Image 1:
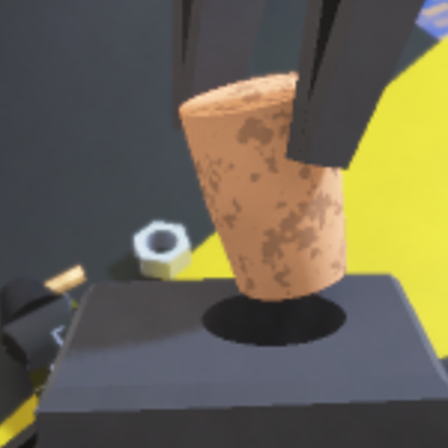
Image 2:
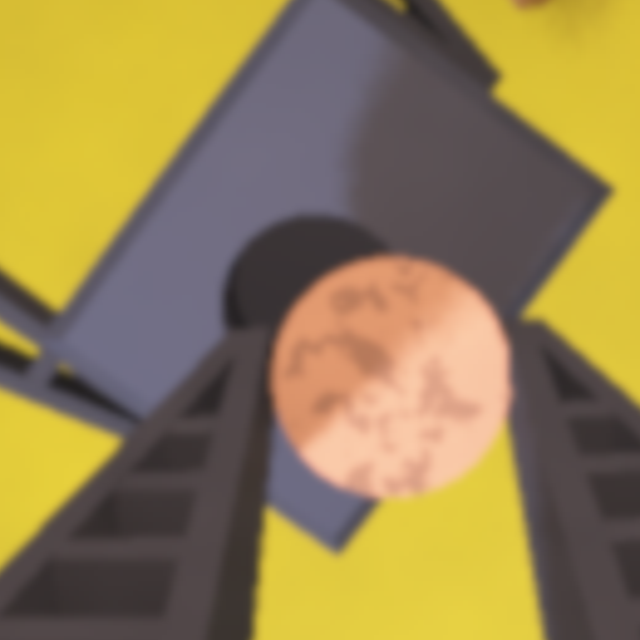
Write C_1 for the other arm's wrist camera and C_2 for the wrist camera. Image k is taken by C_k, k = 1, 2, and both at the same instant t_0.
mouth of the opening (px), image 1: (273, 316)
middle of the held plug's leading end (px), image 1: (292, 274)
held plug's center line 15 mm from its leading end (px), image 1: (269, 170)
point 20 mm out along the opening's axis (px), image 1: (270, 163)
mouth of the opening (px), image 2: (315, 307)
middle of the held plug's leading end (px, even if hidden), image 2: (361, 382)
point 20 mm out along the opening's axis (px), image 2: (315, 334)
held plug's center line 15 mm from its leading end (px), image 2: (378, 380)
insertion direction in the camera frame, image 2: [-0.02, -0.07, 1.00]
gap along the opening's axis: 2.9 mm
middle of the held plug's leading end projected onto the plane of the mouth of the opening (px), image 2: (360, 378)
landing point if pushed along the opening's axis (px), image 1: (292, 294)

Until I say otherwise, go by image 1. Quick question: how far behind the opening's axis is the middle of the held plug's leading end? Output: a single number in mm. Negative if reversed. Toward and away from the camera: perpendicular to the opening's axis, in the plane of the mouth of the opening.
8.0

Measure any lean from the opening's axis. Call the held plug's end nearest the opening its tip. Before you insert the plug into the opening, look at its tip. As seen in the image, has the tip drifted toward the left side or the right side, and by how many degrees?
The right side, 10 degrees

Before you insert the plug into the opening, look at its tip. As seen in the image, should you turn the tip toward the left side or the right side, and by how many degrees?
The left side, 10 degrees

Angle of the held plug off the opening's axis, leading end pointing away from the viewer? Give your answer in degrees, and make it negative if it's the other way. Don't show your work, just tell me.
4

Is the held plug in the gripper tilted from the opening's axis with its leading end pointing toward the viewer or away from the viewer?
away

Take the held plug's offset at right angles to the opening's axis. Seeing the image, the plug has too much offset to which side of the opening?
The right

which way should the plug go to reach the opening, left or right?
left
